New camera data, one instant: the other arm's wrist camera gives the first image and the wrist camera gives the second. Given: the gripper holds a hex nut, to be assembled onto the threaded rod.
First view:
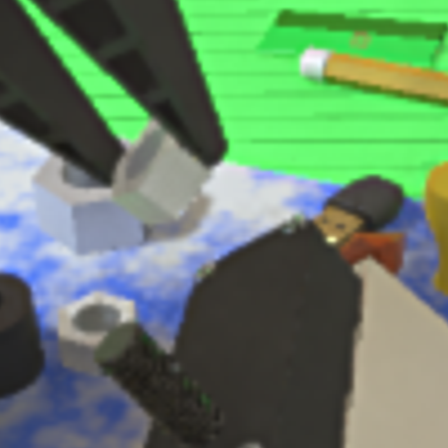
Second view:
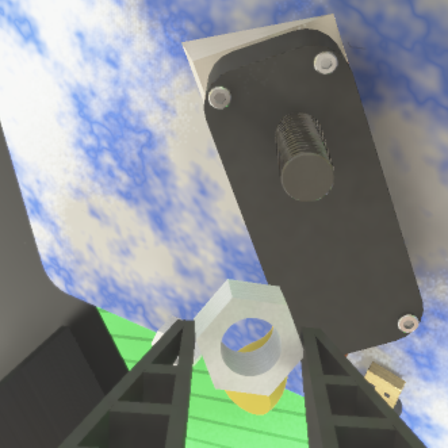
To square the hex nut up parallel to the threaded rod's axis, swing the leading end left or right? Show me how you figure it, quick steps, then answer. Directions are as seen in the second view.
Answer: Leading end at (245, 325)
10 mm back along its center line: (251, 346)
If it were straight, that would be at (245, 355)
The difference has a component of 6.6 px right
At about 5.02 px/mm, that's 6.6 / 5.02 = 1.3 mm
Its tail end leans asin(1.3 / 10) = 7° that way, so its leading end points left
Final answer: right
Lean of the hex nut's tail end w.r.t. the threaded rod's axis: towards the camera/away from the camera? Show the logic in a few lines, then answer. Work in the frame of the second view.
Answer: Leading end at (245, 325)
10 mm back along its center line: (251, 346)
If it were straight, that would be at (245, 355)
The difference has a component of 7.1 px towards the camera
At about 4.26 px/mm, that's 7.1 / 4.26 = 1.7 mm
Its tail end leans asin(1.7 / 10) = 10° that way, so its leading end points away from the camera
Final answer: towards
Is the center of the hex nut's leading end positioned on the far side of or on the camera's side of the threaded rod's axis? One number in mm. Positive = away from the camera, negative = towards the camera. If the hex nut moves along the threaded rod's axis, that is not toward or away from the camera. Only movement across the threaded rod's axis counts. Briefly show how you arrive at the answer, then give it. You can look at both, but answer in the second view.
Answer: The second view: leading end at (245, 325), threaded rod at (307, 178)
The first view: leading end at (184, 182), threaded rod at (115, 340)
Let g be the gap along the axis, d the offset away from the second view's camera, and s the offset to the right in the second view
s ≈ -16.1 mm
In the second view it looks 27.8 mm out along the axis: 0.41 g + 0.91 d + 0.12 s = 27.8
In the first view it looks 13.0 mm out along the axis: 0.92 g + 0.25 d + 0.3 s = 13.0
Solving: g = 12.0 mm, d = 27.3 mm
Final answer: 27.3
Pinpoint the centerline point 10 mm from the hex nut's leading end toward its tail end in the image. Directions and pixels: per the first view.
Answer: (145, 154)
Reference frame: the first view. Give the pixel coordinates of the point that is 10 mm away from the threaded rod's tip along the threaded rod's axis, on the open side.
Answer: (82, 306)
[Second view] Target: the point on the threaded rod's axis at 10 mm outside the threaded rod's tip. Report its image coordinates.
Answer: (312, 198)
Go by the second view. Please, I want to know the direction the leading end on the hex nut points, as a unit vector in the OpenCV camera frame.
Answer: [-0.07, -0.14, 0.99]
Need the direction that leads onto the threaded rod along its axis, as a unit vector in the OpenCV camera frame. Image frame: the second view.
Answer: [0.04, -0.31, 0.95]
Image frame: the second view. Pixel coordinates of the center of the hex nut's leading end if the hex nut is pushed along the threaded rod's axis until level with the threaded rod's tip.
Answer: (244, 293)
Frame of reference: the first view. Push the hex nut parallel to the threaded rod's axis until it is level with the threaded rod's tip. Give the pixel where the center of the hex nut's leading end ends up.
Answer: (220, 225)
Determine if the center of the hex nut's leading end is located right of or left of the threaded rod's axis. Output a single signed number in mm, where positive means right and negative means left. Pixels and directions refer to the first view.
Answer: 30.9
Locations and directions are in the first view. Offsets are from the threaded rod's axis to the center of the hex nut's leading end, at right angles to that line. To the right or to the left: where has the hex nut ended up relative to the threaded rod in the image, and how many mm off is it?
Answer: To the right, 30.9 mm
